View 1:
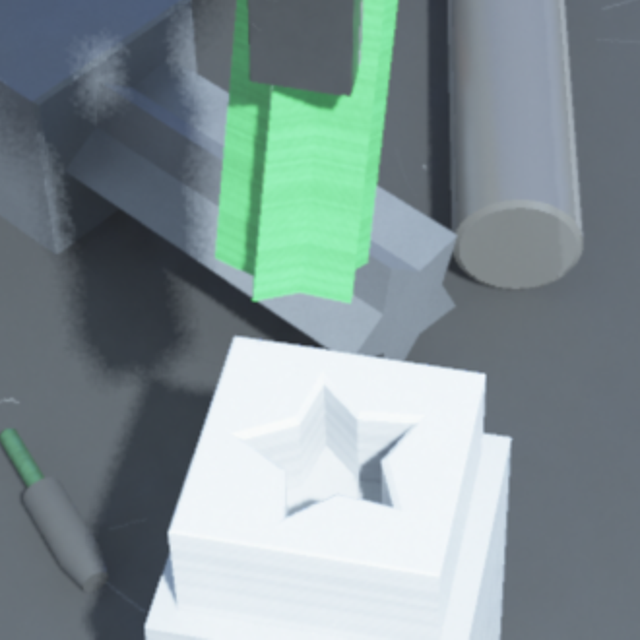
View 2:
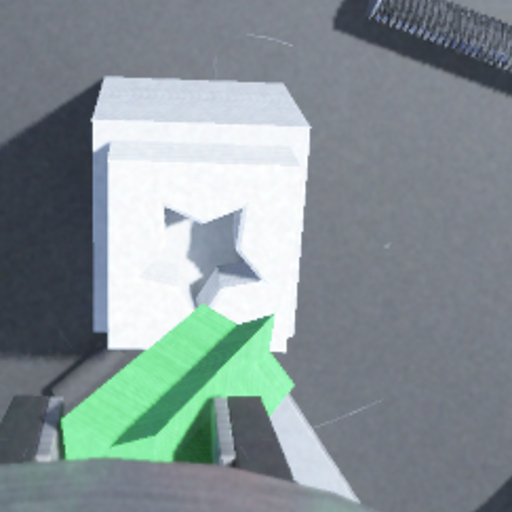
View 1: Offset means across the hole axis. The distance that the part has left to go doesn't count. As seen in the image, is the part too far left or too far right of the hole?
Too far left
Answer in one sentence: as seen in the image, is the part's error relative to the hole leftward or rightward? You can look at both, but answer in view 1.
Its error is leftward.
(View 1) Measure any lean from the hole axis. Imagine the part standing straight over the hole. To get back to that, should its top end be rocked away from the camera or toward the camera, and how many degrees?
Toward the camera, 20 degrees.
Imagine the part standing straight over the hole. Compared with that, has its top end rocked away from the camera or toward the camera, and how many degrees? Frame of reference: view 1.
Away from the camera, 20 degrees.
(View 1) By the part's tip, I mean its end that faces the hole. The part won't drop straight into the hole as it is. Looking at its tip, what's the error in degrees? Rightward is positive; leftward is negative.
-7°
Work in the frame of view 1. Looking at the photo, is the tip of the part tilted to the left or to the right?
To the left.
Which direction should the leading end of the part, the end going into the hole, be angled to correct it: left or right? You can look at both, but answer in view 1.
right
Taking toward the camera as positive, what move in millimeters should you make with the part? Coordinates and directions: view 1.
-4.3 mm
